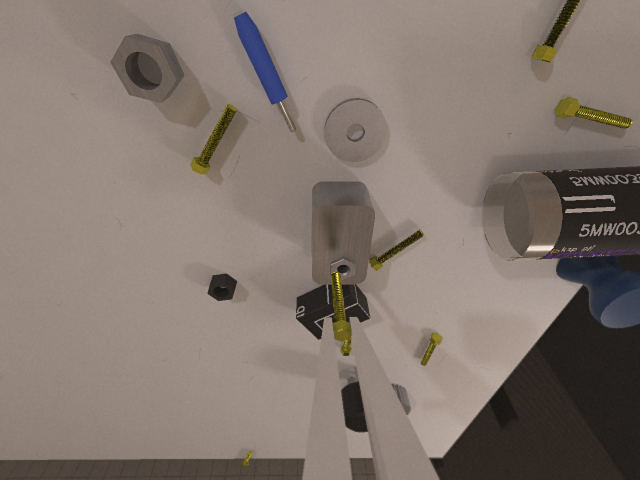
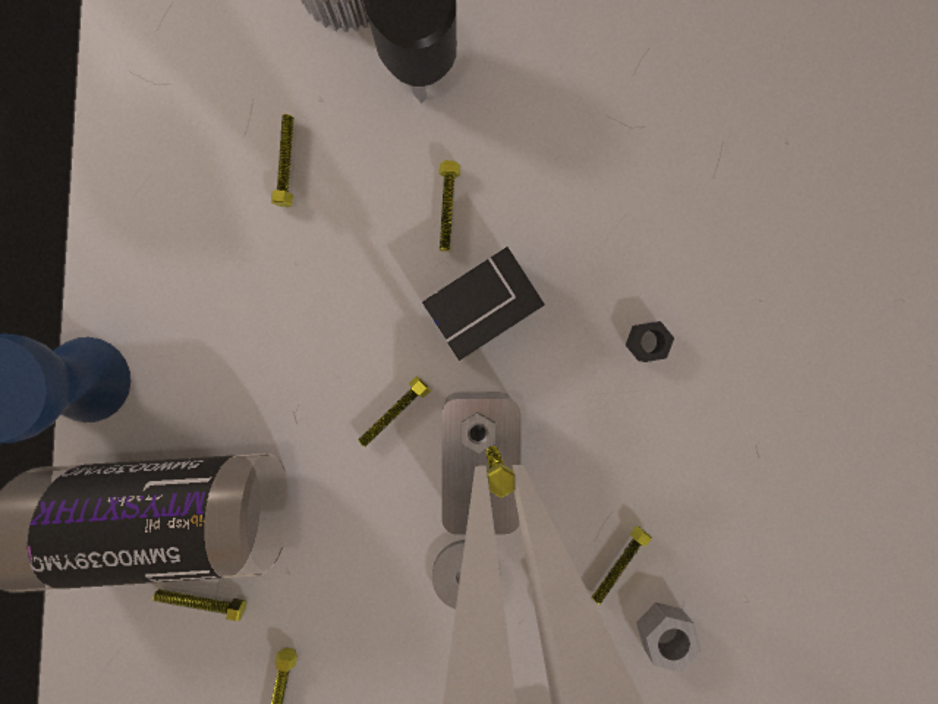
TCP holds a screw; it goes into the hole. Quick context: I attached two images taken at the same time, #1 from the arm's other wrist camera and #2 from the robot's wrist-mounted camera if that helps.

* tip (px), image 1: (335, 275)
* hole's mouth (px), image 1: (342, 270)
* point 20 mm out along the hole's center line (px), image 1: (345, 292)
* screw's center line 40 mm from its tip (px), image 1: (341, 328)
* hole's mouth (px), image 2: (478, 433)
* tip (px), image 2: (492, 452)
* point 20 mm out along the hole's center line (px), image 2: (480, 443)
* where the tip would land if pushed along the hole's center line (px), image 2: (490, 446)
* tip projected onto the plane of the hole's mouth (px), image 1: (334, 263)

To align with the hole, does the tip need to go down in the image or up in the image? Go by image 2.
up

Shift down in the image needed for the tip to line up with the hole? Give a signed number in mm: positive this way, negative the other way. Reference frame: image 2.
-6

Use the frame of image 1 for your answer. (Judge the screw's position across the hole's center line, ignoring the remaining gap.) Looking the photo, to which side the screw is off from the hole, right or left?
Left

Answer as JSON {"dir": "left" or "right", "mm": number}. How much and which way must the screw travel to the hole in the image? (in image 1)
{"dir": "right", "mm": 5}

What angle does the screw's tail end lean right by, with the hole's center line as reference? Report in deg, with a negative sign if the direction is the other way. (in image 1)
0
